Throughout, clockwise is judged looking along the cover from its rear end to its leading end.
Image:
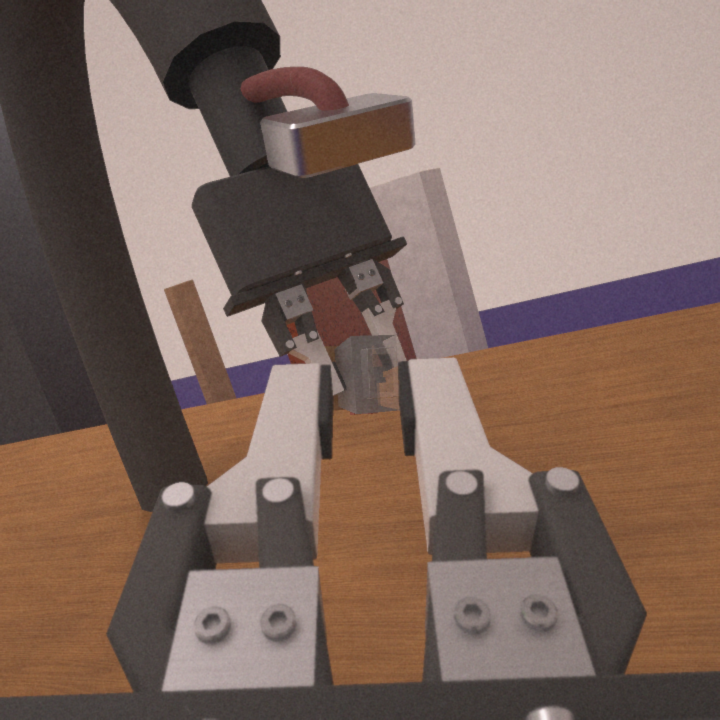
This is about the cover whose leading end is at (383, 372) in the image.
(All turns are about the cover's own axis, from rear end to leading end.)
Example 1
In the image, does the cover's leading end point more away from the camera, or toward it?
toward
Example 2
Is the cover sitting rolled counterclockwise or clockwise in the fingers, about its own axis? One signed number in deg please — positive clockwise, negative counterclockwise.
-19
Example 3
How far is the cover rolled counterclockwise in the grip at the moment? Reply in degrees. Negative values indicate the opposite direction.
19
